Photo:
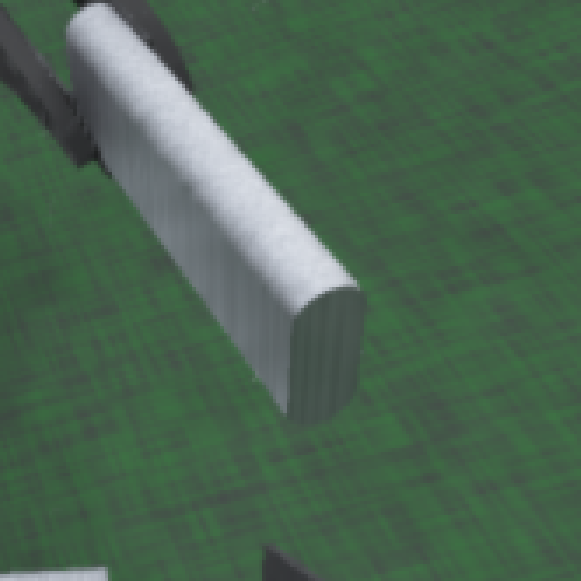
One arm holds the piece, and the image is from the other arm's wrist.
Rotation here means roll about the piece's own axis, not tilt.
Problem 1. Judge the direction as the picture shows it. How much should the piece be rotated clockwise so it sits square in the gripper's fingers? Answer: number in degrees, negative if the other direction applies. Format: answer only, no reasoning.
-16
